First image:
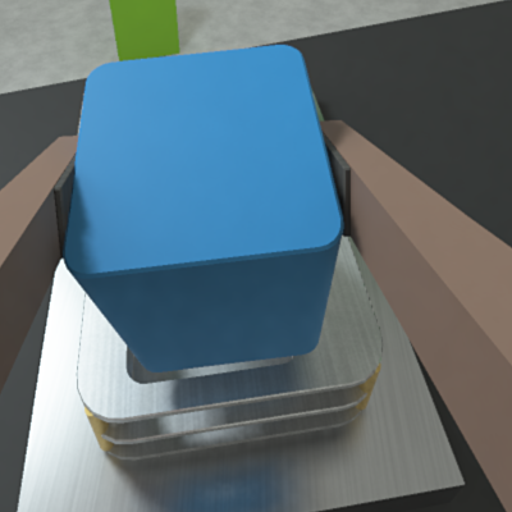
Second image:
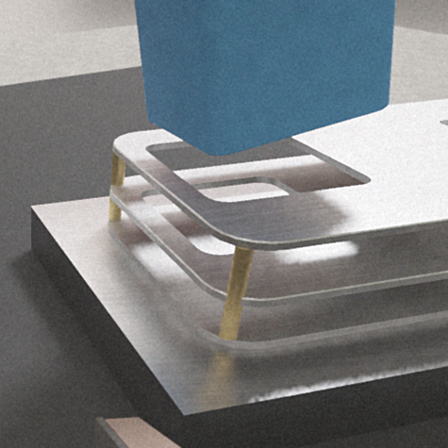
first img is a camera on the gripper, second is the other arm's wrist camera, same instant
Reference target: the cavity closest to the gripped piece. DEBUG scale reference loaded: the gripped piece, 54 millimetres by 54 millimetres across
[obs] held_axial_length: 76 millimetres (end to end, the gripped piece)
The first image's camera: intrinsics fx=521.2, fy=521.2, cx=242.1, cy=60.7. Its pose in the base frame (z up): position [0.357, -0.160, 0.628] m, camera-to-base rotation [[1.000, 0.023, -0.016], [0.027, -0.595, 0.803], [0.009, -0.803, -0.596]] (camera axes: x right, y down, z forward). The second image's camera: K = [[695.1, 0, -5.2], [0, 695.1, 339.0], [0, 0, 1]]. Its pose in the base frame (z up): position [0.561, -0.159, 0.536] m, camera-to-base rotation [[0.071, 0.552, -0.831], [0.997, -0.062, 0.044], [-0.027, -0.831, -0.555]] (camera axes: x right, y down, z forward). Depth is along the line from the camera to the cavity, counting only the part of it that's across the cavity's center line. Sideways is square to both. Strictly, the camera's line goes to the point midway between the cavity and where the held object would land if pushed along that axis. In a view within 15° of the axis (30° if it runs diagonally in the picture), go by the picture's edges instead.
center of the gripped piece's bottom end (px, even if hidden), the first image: (224, 270)
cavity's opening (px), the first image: (208, 289)
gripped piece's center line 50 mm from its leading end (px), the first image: (210, 197)
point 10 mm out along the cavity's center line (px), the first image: (207, 273)
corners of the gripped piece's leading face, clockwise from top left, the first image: (145, 205), (291, 189), (320, 350), (140, 372)
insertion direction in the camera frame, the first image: [-0.01, 0.80, 0.60]
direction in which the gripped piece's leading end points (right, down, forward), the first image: [0.05, 0.67, 0.74]
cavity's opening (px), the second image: (250, 162)
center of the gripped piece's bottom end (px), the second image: (257, 113)
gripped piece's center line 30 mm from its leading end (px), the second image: (254, 9)
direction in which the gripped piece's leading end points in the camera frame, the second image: [0.22, 0.83, 0.51]
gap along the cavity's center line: 17.9 mm
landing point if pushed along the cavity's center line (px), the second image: (247, 169)
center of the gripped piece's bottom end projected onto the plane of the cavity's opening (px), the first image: (225, 300)
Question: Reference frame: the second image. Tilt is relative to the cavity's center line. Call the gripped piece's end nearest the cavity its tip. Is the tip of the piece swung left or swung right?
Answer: It's swung right.
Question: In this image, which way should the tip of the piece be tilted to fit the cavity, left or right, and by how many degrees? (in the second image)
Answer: Left, 11.4 degrees
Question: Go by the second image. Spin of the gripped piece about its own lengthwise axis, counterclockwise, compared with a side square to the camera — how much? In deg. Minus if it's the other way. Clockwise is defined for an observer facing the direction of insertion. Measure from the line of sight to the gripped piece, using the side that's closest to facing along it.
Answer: 27.8
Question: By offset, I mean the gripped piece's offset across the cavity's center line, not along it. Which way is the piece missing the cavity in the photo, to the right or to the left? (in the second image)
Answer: It's missing it to the left.
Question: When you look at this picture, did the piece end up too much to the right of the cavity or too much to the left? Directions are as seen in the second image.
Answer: left
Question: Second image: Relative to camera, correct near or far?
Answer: Far
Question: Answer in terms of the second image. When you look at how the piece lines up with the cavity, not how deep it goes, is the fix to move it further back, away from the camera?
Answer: Yes
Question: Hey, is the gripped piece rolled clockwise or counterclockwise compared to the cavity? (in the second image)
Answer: clockwise
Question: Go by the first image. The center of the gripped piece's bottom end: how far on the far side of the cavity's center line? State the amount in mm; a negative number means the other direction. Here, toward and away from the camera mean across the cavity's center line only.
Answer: -4.2
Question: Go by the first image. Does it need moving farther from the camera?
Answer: Yes.
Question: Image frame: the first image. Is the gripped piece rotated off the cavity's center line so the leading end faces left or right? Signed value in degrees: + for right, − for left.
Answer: 4.1
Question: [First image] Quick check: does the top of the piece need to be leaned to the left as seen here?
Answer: No.
